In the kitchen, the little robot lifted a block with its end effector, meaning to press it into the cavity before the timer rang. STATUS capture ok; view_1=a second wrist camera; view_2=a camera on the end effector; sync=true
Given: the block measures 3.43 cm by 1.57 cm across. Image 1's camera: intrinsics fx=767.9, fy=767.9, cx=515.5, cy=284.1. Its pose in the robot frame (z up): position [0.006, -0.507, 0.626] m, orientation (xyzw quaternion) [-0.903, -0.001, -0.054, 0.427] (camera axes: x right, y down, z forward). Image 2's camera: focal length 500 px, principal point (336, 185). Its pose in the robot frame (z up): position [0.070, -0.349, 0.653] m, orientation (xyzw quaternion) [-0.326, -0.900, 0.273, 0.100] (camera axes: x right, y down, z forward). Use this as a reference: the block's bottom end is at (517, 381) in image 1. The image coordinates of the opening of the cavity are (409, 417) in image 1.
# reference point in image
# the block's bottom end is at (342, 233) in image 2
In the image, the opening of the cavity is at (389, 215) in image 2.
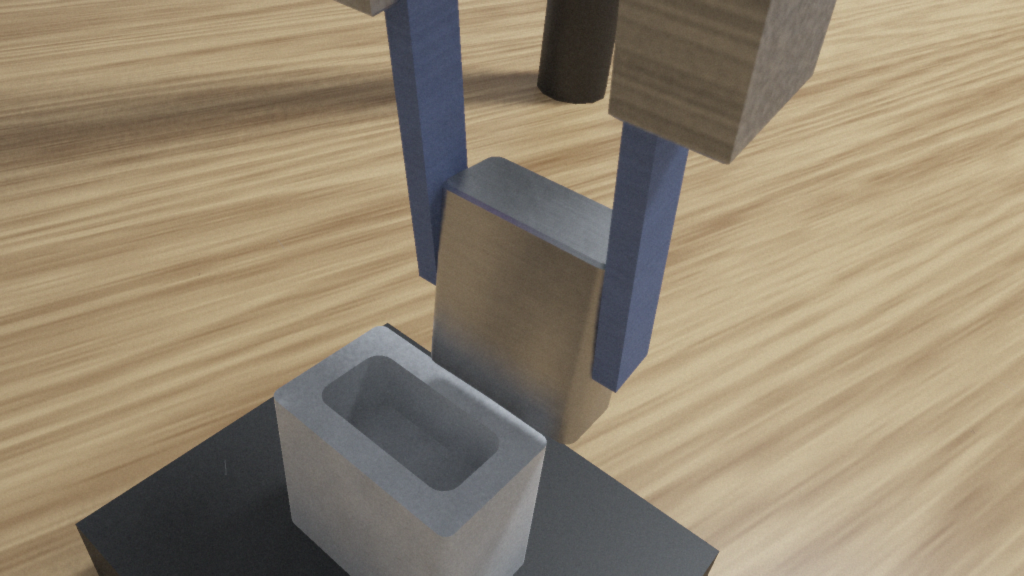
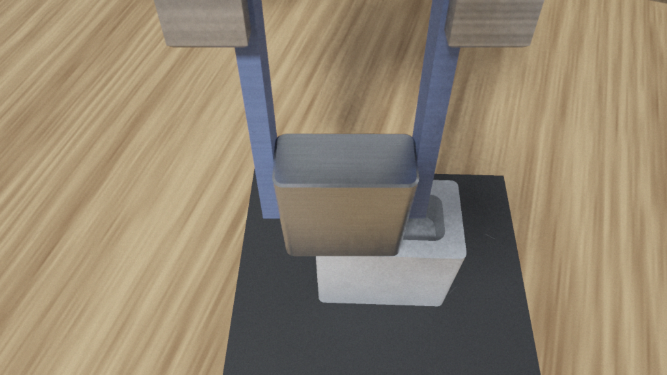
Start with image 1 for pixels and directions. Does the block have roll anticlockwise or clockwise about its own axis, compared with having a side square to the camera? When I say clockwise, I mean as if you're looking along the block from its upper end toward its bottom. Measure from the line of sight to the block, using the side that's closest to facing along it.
clockwise
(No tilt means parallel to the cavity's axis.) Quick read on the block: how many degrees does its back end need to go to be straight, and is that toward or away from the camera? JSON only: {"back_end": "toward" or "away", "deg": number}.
{"back_end": "toward", "deg": 2}
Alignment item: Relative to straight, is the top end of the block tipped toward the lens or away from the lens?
The top end is tipped 2° away from the lens.
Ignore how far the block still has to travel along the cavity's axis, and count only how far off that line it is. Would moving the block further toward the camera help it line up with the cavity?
Yes
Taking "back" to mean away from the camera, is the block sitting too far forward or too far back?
too far back
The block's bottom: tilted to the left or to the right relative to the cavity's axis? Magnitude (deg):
1° left
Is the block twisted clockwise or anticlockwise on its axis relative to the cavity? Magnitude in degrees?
2° anticlockwise
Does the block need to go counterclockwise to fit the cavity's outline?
No
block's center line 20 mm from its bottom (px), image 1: (531, 301)
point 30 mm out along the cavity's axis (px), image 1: (410, 306)
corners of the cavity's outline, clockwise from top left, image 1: (313, 394), (379, 350), (507, 442), (444, 498)
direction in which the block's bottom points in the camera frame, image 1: [-0.12, 0.79, 0.61]
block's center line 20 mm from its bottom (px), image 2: (344, 200)
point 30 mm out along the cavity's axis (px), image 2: (398, 163)
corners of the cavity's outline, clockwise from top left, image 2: (336, 191), (441, 194), (446, 241), (334, 237)
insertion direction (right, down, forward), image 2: [0.00, 0.56, 0.83]
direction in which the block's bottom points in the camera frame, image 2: [0.00, 0.53, 0.85]
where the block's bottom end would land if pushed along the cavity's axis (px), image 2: (342, 250)
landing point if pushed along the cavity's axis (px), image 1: (512, 421)
